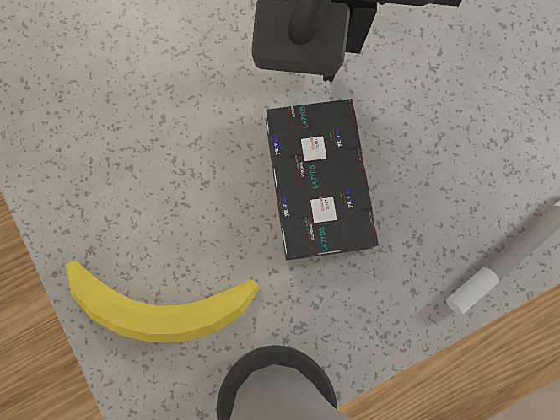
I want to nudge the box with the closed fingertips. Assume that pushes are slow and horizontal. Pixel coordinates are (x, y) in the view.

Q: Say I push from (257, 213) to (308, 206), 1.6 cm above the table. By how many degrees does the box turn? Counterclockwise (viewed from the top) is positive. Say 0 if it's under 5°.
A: 14
